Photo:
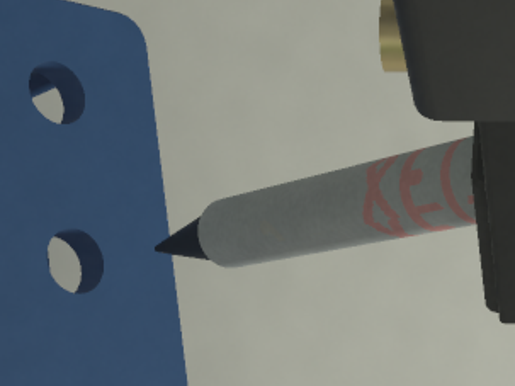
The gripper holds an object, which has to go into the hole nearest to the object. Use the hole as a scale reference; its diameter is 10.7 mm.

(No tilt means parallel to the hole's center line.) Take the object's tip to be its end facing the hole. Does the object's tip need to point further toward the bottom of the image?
Yes
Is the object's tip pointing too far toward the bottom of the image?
No
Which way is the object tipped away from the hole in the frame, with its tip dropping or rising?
rising
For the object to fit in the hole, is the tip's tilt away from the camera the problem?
Yes
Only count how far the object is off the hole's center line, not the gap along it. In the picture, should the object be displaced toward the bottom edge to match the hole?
No
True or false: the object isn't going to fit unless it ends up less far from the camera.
False
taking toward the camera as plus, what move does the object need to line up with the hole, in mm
-2.0 mm
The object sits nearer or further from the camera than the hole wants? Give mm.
Nearer, 2.0 mm.
